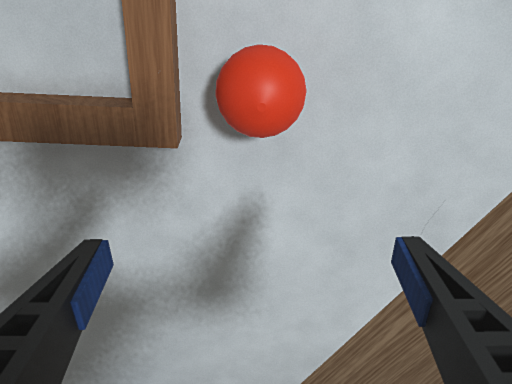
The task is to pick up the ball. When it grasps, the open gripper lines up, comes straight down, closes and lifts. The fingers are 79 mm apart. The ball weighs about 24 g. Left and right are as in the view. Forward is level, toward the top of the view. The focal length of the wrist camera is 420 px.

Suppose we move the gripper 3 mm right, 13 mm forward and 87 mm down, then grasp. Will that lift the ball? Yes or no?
No
